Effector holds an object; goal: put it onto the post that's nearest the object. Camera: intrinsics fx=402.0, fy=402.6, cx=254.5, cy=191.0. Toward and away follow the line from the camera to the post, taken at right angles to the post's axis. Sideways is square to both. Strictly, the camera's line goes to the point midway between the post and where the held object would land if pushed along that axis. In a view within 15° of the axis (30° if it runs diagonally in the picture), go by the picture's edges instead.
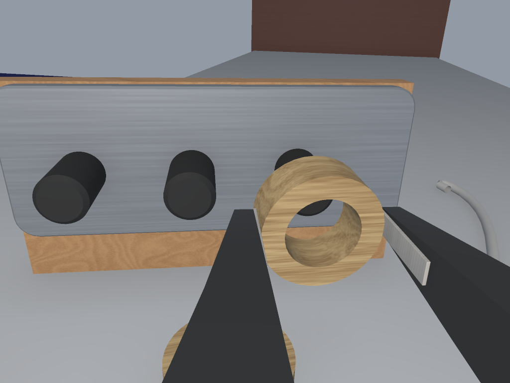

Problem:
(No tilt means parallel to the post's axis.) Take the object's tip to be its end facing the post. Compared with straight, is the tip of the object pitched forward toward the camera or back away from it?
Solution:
The tip is pitched forward toward the camera.

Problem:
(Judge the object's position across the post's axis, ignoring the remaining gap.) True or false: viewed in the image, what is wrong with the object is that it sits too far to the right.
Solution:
False

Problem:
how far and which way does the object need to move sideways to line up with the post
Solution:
3 mm right

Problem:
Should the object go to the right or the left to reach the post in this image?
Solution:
The right

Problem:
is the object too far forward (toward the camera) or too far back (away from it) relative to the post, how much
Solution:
too far back, 1 mm
